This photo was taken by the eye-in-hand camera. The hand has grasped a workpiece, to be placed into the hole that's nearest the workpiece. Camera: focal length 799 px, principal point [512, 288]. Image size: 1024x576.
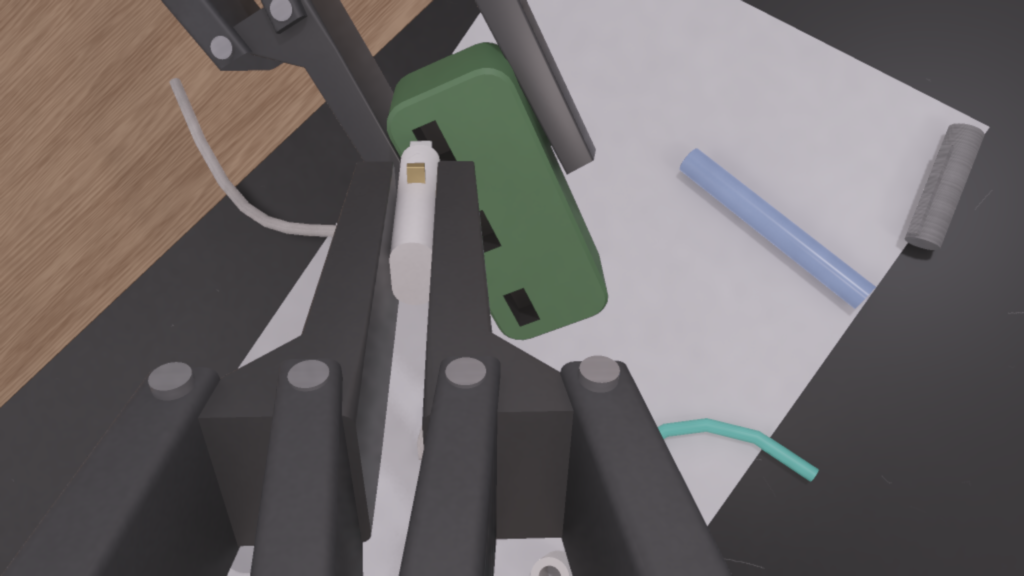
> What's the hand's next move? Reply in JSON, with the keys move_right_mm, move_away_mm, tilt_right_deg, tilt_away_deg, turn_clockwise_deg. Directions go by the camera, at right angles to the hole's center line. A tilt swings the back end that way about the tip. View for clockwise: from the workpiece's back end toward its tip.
{"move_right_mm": 2.1, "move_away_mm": -1.8, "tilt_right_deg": -2, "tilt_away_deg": -2, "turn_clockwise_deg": -25}
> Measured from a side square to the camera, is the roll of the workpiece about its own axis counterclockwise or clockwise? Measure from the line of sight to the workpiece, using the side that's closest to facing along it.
counterclockwise
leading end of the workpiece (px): [422, 156]
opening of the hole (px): [434, 146]
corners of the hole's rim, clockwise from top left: [411, 130], [435, 119], [457, 161], [434, 171]
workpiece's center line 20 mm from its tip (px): [418, 210]
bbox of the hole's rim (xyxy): [411, 119, 457, 171]
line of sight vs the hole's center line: 25°
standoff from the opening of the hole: 1.4 mm
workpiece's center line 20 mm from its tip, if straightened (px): [415, 205]
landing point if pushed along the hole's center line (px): [422, 152]
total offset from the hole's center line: 2.8 mm
